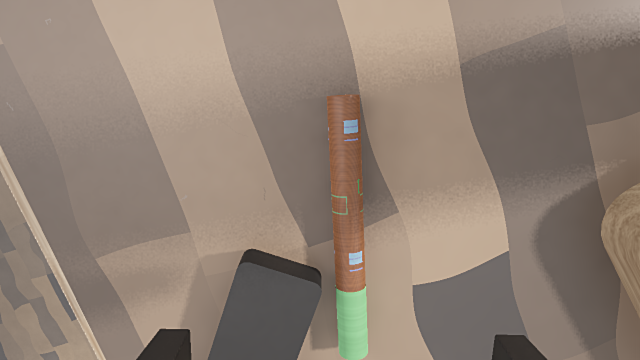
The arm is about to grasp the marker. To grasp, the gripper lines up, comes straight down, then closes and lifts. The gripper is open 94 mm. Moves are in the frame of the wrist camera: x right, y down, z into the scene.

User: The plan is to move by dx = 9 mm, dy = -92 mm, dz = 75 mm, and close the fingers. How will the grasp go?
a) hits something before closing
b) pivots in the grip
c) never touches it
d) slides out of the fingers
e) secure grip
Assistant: e

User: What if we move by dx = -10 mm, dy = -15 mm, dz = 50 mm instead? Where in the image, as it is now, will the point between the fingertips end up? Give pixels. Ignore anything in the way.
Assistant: (313, 269)

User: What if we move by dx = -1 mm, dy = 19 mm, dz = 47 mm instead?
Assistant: (335, 353)

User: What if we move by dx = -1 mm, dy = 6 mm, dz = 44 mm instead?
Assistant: (334, 324)

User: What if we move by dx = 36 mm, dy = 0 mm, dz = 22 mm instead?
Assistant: (439, 325)

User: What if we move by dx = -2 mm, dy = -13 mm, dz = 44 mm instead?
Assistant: (333, 276)

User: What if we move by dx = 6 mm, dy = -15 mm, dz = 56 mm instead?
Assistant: (349, 266)
